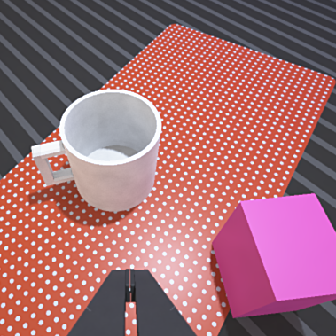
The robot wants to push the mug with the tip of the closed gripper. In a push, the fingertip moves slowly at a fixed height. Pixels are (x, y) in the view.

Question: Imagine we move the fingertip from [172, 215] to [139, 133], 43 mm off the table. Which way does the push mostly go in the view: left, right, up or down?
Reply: up

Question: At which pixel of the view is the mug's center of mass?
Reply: [107, 158]

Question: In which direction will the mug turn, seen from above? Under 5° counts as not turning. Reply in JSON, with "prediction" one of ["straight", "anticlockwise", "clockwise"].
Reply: {"prediction": "anticlockwise"}
